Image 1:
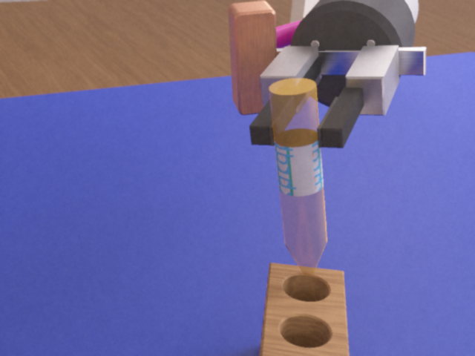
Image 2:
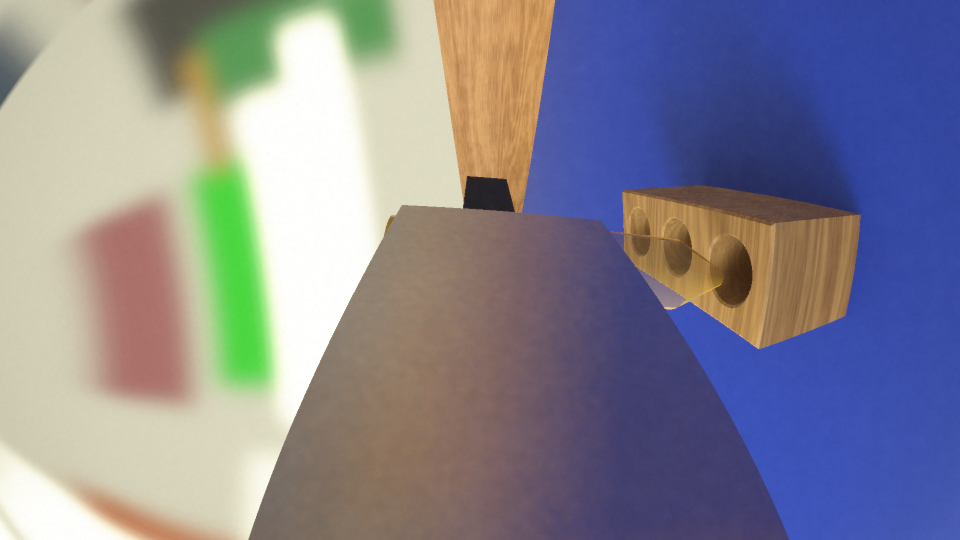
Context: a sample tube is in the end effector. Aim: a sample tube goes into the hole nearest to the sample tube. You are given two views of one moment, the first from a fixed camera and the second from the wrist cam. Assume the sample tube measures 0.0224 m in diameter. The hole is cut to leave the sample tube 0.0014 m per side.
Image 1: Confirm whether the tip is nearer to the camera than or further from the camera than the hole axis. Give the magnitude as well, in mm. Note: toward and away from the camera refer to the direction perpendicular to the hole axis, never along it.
3.2 mm further
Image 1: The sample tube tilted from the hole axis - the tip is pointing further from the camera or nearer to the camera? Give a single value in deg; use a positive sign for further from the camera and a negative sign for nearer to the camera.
2
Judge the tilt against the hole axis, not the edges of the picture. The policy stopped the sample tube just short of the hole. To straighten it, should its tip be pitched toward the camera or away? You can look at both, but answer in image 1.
Its tip should be pitched toward the camera.
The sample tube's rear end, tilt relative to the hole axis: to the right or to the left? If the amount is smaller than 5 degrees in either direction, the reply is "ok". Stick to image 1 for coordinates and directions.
left
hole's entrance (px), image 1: (305, 287)
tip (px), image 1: (308, 272)
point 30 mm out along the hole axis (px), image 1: (312, 239)
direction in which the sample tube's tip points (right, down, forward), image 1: [0.11, 0.88, 0.45]
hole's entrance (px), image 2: (728, 270)
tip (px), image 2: (718, 277)
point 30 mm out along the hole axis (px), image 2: (659, 282)
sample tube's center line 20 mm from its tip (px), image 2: (672, 274)
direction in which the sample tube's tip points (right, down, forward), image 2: [1.00, 0.07, 0.04]
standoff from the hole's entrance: 7.1 mm
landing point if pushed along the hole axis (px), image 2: (733, 274)
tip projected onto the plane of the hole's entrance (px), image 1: (307, 283)
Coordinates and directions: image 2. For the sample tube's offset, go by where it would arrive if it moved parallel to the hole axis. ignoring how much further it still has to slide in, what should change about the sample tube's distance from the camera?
make it farther
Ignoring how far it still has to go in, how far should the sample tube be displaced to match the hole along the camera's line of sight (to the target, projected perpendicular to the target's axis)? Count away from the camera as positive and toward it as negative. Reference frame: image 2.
+2.6 mm
